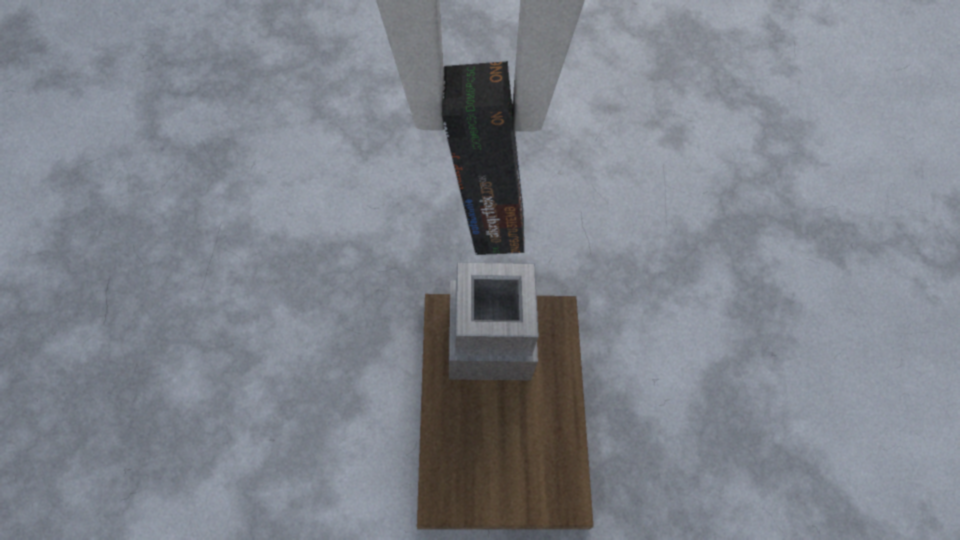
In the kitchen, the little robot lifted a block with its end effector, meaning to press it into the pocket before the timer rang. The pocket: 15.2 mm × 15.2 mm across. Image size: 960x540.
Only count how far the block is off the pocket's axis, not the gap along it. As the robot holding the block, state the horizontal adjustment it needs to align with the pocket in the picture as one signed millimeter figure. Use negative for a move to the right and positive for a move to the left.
-2 mm

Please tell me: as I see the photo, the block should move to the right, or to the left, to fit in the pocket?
To the right

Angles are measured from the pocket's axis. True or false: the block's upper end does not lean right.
true

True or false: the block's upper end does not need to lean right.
false

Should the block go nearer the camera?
Yes
